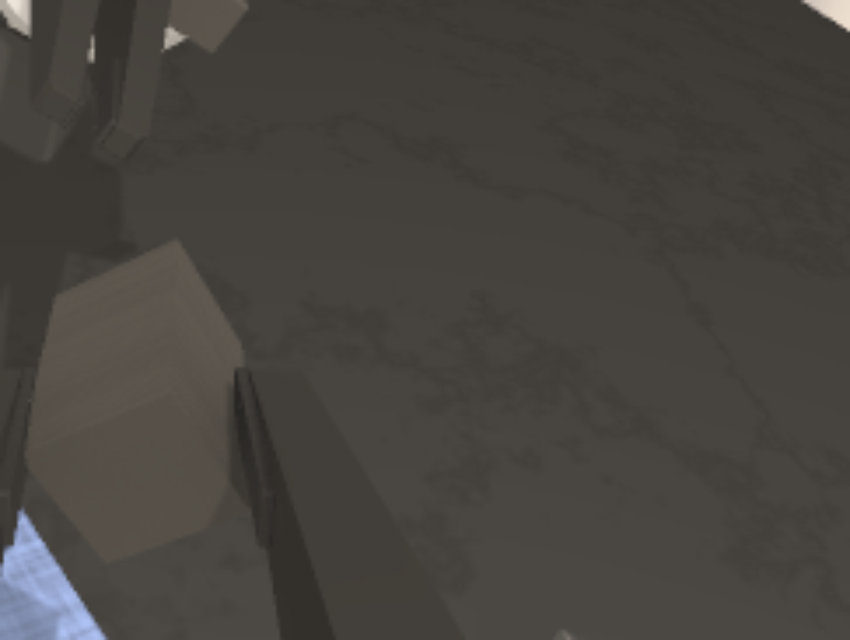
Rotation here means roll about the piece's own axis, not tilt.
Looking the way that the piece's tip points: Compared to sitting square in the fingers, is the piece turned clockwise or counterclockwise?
Counterclockwise
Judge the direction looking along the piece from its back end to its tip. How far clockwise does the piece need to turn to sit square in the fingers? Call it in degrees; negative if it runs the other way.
30
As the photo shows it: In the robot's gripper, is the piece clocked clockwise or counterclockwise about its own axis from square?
Counterclockwise
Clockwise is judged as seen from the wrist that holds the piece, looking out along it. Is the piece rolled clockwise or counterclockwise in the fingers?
Counterclockwise
